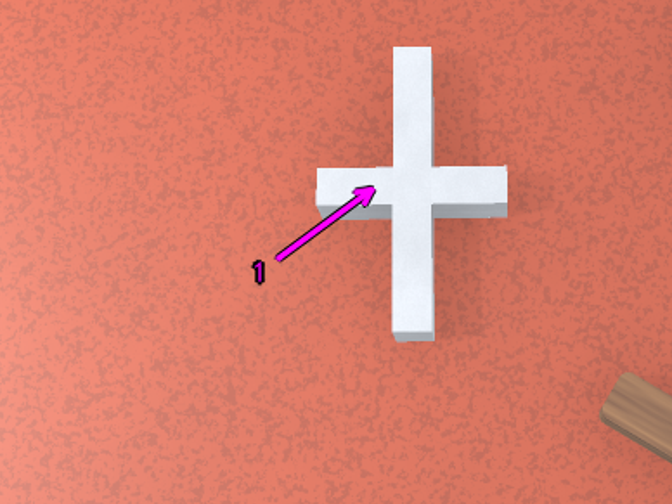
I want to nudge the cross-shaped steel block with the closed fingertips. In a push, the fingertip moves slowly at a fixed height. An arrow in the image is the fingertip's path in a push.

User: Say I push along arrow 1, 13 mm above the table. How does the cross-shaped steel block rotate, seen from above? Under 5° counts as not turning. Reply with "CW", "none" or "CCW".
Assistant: CW

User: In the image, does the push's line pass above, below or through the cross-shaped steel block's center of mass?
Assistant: Above it

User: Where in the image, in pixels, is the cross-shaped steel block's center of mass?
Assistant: [413, 193]

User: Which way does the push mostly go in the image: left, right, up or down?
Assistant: right

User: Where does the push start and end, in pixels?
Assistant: From [278, 258] to [371, 189]
